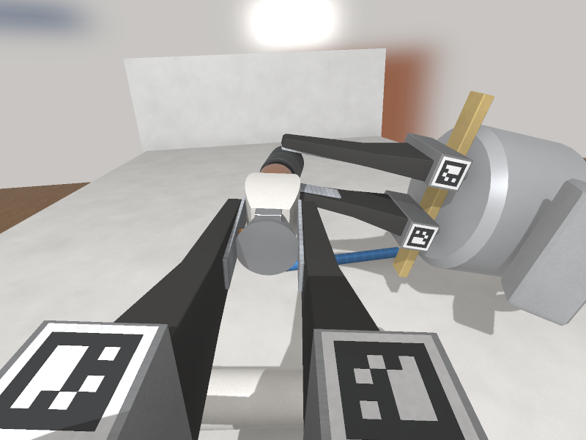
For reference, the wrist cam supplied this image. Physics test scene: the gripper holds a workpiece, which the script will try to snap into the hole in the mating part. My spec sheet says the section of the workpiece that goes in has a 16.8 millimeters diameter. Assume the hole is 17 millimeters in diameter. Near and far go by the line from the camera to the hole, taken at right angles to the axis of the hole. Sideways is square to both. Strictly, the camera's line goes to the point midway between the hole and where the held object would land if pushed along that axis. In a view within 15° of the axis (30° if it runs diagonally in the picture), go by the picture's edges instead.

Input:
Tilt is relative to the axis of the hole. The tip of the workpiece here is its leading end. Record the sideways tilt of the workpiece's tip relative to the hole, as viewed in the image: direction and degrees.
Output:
Left, 8°
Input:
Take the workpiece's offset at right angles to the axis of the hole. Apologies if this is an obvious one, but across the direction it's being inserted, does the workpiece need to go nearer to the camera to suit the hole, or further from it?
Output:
further
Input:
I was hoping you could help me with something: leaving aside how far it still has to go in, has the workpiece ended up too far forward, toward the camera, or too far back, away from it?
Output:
forward
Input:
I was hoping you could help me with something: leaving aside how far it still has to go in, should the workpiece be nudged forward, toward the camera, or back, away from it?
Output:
back
